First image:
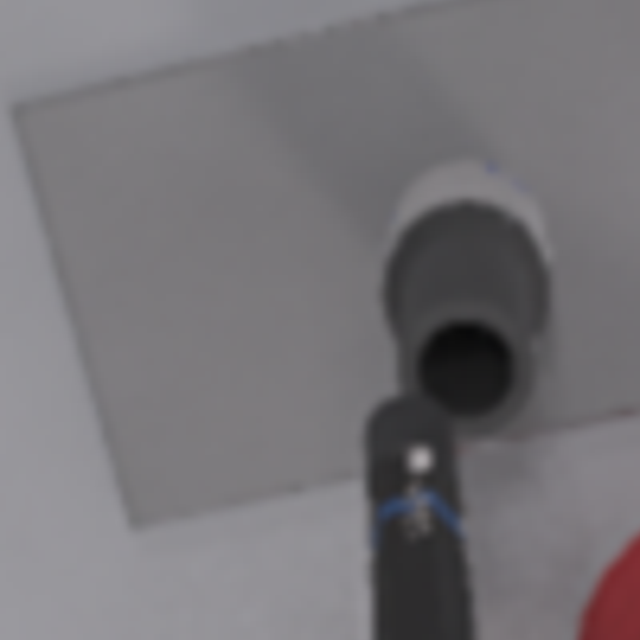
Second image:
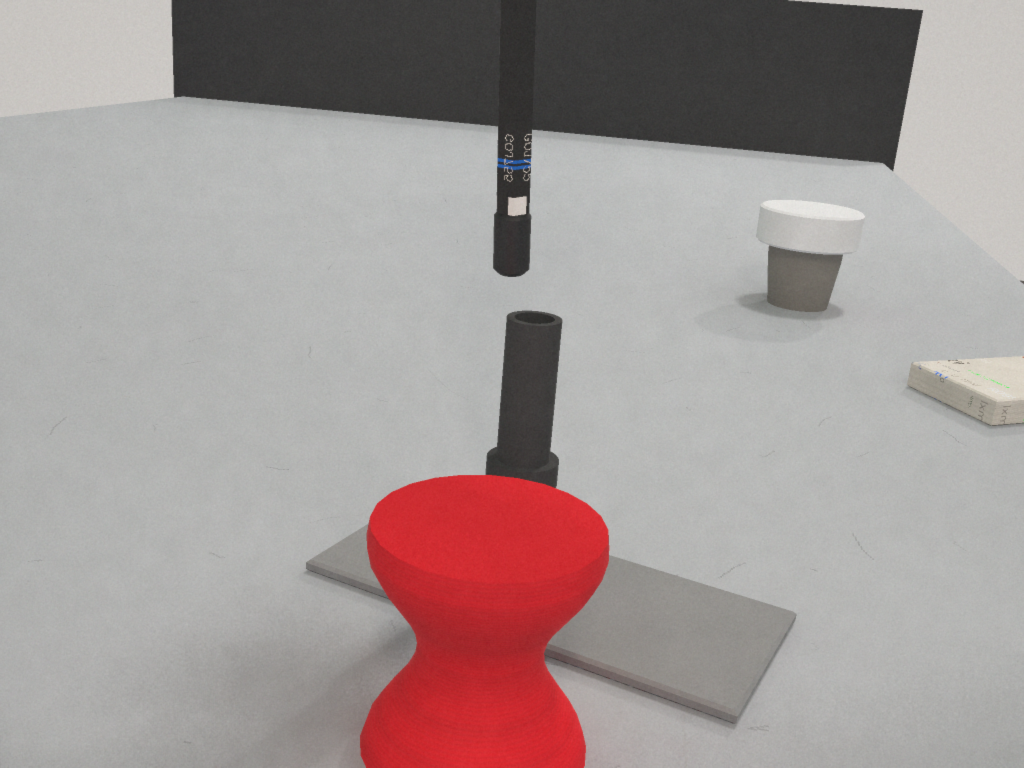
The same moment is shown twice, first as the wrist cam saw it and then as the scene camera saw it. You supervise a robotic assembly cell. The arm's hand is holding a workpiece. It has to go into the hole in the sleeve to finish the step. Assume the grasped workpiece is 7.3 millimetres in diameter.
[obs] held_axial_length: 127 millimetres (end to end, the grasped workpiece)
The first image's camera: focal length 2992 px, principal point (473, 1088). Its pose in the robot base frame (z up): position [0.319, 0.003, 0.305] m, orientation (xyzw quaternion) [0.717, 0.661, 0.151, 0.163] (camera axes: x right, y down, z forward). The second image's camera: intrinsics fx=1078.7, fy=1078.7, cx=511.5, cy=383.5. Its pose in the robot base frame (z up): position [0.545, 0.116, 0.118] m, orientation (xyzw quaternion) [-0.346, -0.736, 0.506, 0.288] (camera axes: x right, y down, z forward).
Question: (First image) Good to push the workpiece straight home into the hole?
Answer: No. Swing the workpiece's tail end 3° left and 7° up in the image, pivoting on its leading end. Move the workpiece 4 mm right and 3 mm up in the image. Then slide it straight in.
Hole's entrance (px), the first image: (465, 369)
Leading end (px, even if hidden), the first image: (408, 433)
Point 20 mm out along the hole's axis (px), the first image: (465, 427)
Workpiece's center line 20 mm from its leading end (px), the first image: (416, 531)
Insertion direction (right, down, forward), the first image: [0.00, -0.43, 0.90]
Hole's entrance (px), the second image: (534, 318)
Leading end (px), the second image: (511, 272)
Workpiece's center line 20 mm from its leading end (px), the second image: (513, 173)
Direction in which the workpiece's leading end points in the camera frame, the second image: [-0.03, 0.90, 0.44]
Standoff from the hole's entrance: 9 mm
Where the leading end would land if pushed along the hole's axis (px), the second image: (507, 315)
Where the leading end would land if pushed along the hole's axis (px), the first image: (410, 407)
